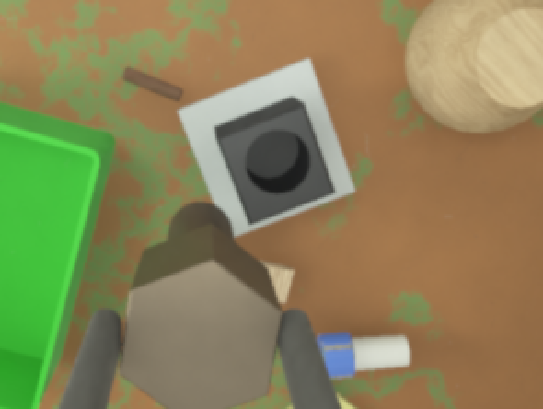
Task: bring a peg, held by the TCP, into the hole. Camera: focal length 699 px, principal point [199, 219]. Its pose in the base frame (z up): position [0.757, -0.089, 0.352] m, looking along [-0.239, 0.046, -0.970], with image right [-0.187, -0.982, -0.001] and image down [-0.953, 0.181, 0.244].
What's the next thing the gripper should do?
Swing the peg's tail end 2 degrees toward the bottom of the picture, pivoting on its tip. Move the peg 33.7 mm to the right and 29.1 mm toward the top of the picture. Then push it straight in.
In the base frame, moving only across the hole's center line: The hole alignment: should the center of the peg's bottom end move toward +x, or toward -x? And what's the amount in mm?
22.3 mm +x
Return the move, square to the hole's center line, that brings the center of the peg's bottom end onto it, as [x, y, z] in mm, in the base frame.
[22.3, -38.5, 0.0]
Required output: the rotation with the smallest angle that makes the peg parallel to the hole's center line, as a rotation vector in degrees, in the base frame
[0, -2, 0]
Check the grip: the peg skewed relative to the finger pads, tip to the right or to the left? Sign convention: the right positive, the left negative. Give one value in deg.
0
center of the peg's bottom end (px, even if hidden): [200, 232]
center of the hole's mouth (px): [277, 162]
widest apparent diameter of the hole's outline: 66 px
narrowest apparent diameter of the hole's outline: 63 px
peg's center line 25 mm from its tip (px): [200, 246]
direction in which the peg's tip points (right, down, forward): [0.00, -0.21, 0.98]
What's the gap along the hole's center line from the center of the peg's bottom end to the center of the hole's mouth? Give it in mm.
Hard to tell from nearly end-on: roughly 0 to 32 mm. A look from the side would settle it.
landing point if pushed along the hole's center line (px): [200, 226]
